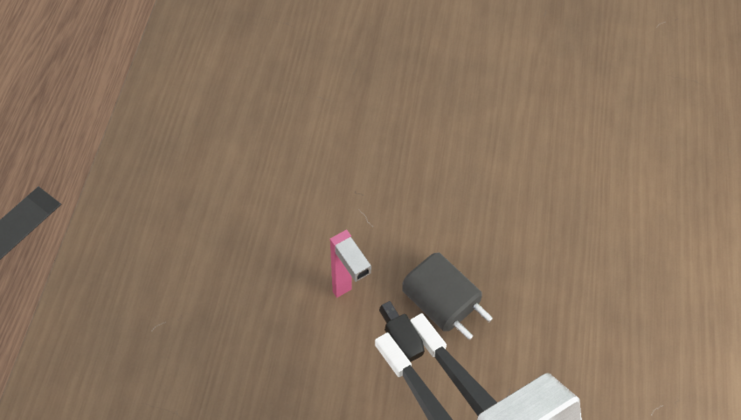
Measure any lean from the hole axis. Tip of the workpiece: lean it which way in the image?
Left
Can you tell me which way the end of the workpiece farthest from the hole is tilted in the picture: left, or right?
Left
